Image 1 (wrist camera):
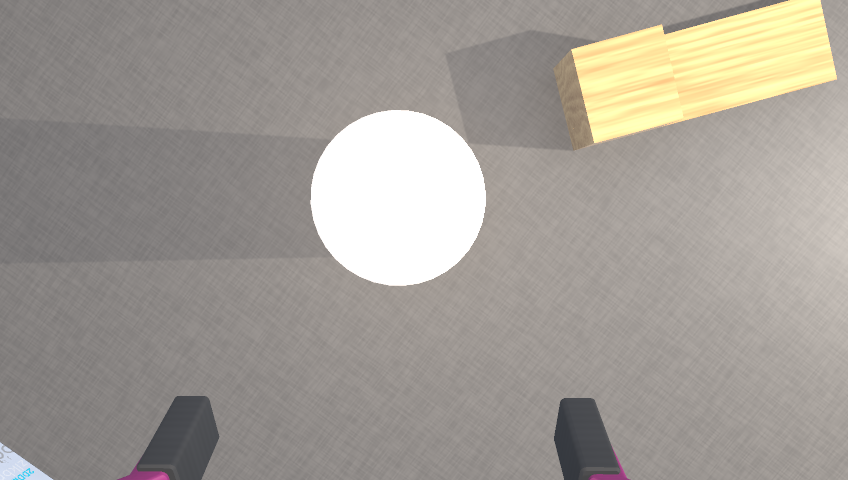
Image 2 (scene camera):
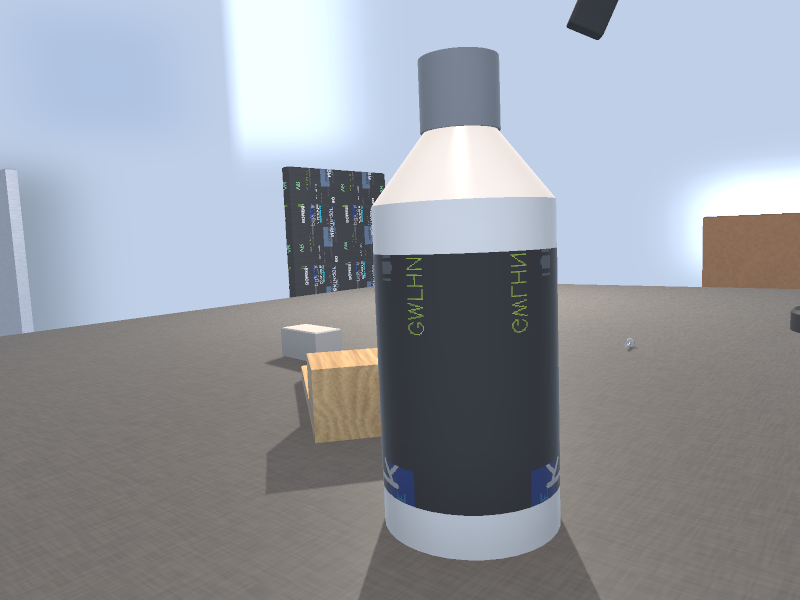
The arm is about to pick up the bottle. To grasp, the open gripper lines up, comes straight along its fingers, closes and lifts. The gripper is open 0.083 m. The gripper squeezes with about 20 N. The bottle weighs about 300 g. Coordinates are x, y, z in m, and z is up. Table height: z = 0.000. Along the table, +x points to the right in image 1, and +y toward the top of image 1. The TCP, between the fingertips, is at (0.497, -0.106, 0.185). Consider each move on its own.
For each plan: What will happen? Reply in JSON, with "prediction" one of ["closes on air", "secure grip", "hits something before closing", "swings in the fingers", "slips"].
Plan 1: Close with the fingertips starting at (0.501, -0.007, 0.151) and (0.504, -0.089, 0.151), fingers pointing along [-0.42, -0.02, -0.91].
{"prediction": "secure grip"}
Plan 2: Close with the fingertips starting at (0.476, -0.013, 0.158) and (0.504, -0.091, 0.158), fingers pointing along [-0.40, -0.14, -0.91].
{"prediction": "secure grip"}
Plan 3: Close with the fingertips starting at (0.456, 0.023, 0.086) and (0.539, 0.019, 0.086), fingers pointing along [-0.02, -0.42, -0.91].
{"prediction": "closes on air"}
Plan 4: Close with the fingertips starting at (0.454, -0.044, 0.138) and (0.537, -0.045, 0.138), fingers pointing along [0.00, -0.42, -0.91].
{"prediction": "secure grip"}
